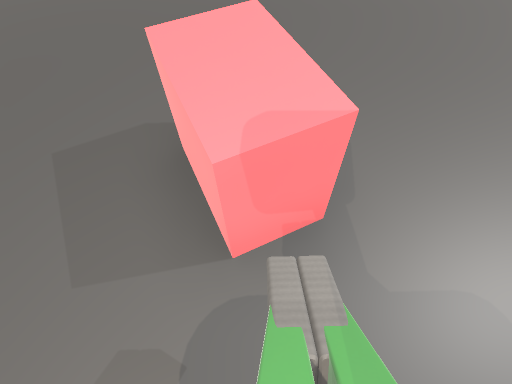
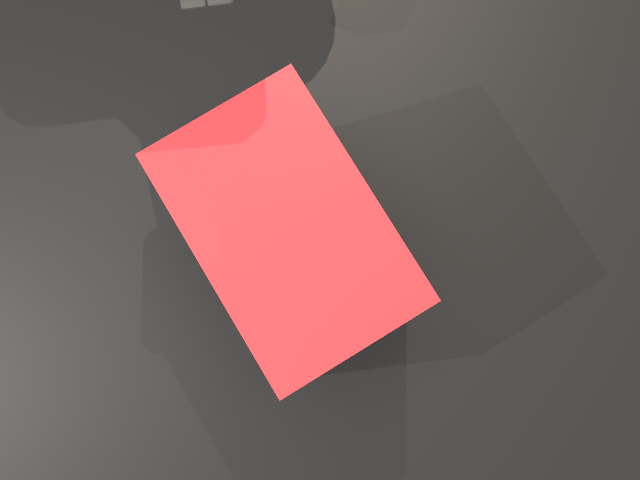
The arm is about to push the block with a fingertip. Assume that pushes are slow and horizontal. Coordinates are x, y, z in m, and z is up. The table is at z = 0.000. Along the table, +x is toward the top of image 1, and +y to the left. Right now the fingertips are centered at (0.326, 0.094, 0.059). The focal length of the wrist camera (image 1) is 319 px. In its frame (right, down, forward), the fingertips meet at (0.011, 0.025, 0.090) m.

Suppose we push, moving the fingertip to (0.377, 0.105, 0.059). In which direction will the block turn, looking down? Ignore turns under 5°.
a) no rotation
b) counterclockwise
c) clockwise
a

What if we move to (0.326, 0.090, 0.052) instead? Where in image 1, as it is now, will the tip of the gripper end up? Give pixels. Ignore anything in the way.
(307, 287)

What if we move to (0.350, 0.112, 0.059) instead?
(237, 207)

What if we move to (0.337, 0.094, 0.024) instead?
(286, 280)

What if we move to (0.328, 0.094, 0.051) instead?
(292, 279)
